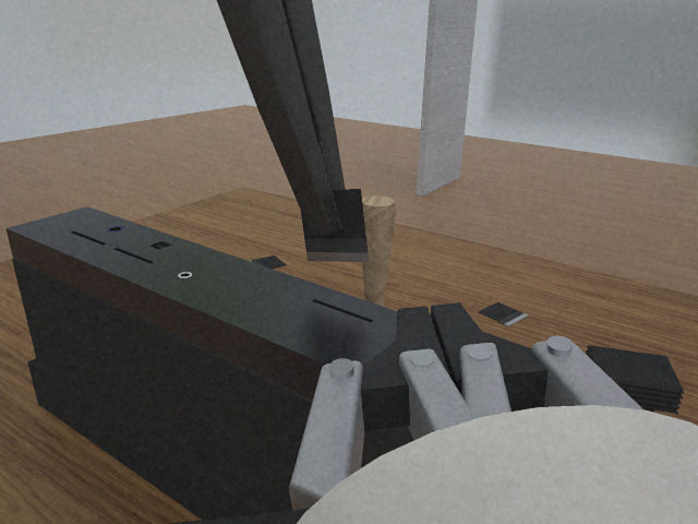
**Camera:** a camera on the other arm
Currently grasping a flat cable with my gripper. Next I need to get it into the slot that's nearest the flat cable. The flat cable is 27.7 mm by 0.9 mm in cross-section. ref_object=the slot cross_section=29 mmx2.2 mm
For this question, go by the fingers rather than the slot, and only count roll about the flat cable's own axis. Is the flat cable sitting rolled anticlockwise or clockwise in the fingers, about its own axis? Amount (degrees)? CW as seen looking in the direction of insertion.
0 degrees
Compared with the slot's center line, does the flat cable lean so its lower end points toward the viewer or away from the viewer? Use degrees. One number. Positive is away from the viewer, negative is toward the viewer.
-6
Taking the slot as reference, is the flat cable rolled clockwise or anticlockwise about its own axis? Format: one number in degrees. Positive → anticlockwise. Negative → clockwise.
13
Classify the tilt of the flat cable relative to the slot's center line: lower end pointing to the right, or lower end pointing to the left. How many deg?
7 degrees right
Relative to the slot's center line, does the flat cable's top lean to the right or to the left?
Left
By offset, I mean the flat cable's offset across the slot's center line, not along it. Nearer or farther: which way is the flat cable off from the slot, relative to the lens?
Farther
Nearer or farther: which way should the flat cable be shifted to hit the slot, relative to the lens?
Nearer
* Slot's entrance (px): [341, 309]
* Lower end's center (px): [337, 261]
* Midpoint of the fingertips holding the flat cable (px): [332, 230]
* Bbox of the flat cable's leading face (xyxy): [308, 260, 368, 262]
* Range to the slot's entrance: 22.4 cm
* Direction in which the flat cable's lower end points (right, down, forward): [0.11, 0.95, 0.30]
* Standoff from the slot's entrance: 14 mm
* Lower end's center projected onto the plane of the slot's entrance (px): [337, 290]
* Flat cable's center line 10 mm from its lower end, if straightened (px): [337, 238]
